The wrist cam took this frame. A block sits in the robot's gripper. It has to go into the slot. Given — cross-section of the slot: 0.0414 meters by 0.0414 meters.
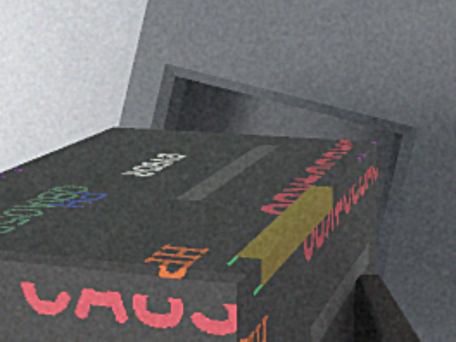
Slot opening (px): (260, 220)
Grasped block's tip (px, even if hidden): (241, 270)
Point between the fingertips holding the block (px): (155, 320)
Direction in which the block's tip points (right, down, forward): [0.34, 0.02, 0.94]
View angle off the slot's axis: 14°
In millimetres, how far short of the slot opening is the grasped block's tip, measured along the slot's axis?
Can't tell exactly from nearly end-on: probably 24 to 46 mm. A side view would help.
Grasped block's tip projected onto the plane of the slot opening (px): (259, 218)
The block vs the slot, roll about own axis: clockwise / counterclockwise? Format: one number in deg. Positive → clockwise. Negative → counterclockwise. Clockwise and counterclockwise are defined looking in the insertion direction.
-13
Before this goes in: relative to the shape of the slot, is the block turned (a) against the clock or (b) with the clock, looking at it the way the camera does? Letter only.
a
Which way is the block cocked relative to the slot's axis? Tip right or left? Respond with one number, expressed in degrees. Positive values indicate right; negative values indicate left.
+10
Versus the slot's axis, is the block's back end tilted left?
Yes
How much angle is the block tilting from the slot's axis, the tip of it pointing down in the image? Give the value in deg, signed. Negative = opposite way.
-1
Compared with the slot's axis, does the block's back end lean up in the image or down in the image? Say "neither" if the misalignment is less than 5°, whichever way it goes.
neither
